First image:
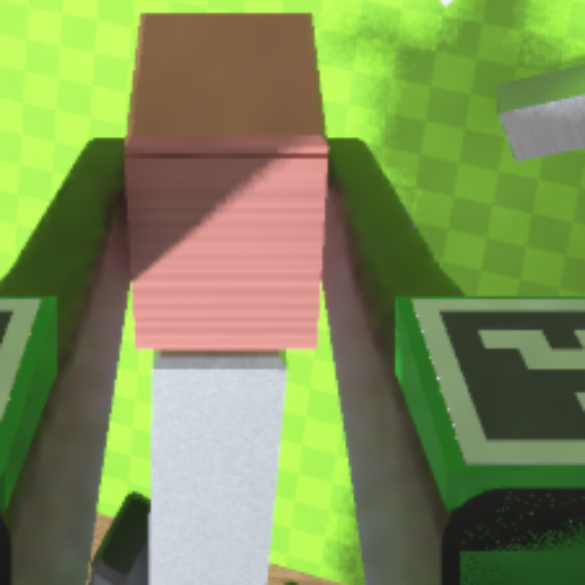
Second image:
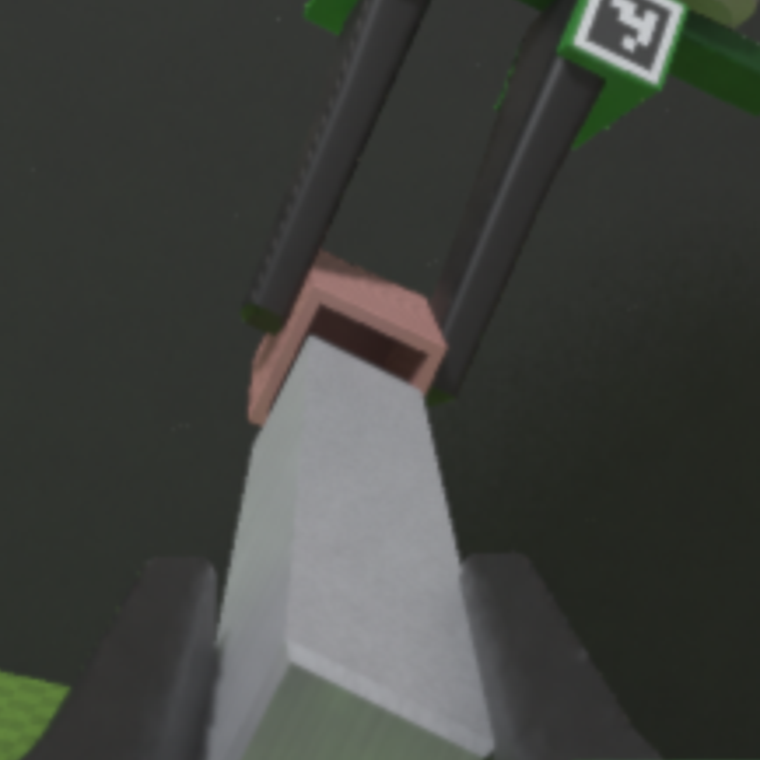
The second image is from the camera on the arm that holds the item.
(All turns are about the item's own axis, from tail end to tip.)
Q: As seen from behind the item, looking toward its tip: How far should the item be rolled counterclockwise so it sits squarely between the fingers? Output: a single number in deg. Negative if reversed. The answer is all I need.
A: 27
